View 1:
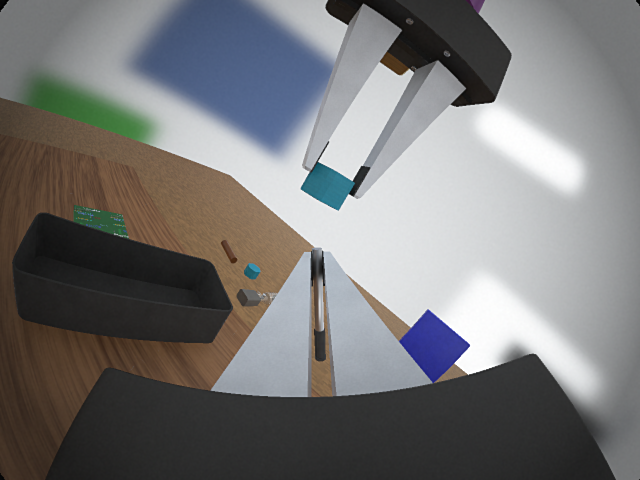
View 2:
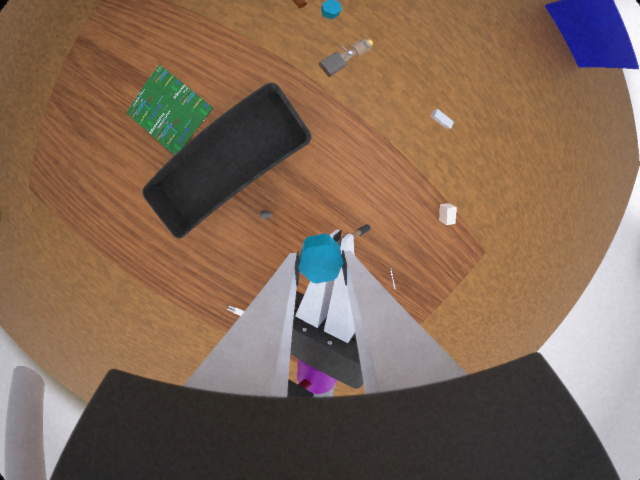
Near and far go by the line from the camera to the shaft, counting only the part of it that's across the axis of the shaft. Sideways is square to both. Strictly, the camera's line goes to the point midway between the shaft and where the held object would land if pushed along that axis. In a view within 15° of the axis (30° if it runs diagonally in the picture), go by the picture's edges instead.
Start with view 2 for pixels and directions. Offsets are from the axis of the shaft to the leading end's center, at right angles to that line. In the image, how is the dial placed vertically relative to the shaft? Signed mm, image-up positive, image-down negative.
+1.5 mm
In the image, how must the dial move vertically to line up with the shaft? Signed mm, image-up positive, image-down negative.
-1.5 mm
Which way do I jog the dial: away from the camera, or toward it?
away
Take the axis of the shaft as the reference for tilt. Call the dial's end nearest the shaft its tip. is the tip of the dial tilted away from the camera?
yes
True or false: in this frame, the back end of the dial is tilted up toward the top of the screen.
False
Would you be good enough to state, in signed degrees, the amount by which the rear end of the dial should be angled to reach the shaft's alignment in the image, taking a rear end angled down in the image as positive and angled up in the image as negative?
-23°
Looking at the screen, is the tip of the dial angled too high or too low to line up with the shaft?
Too high
